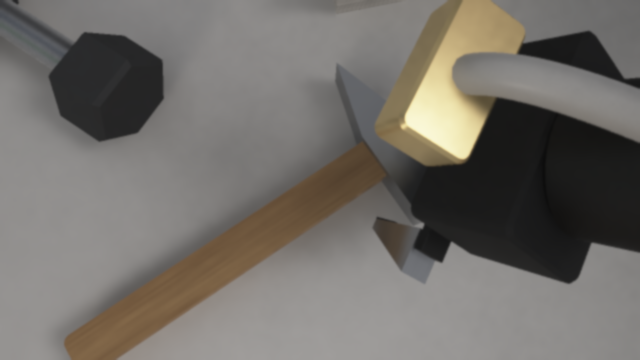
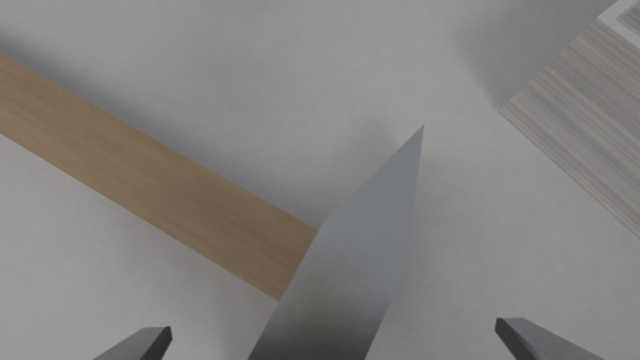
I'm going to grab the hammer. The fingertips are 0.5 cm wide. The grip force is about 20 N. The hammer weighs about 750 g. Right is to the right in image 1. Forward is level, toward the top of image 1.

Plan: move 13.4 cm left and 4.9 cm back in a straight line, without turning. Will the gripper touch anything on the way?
No
